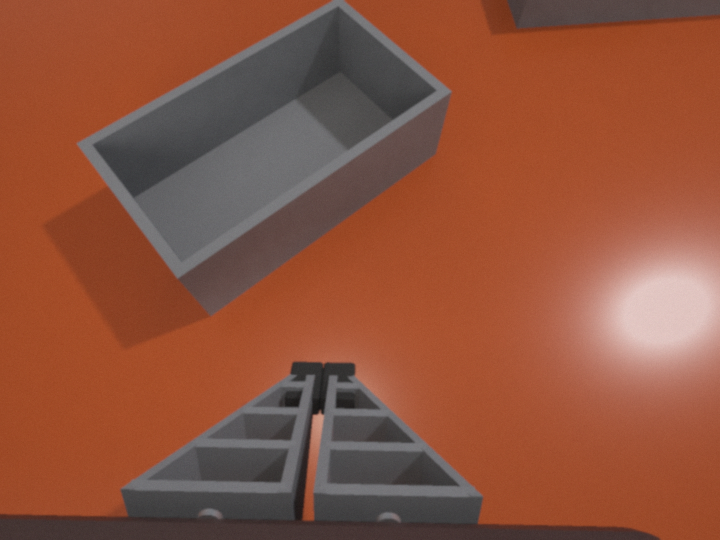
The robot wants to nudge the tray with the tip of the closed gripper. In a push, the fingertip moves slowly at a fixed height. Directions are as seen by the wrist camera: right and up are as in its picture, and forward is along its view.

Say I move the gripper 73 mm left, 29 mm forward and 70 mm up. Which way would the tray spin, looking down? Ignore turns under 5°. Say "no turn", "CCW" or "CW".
CW

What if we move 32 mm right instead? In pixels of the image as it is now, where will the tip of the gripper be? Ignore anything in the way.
(425, 370)
